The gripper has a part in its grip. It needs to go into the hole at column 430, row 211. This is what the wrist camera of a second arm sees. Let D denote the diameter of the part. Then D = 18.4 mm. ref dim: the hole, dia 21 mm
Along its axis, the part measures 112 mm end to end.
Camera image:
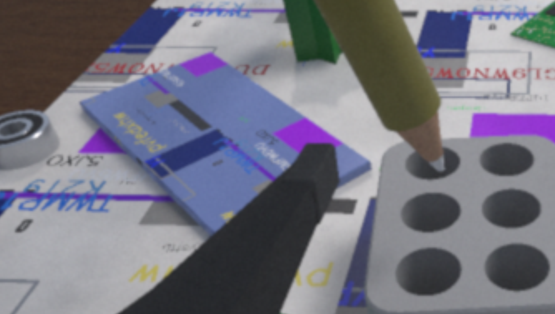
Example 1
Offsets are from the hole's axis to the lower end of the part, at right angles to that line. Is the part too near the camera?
Yes
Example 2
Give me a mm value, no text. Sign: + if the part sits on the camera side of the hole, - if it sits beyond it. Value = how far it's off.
14
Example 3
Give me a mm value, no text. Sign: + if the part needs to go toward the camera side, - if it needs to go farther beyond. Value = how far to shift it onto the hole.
-14
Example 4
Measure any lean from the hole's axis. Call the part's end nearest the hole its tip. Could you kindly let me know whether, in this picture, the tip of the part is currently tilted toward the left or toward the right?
The tip is tilted toward the right.
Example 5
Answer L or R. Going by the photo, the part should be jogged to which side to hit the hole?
L
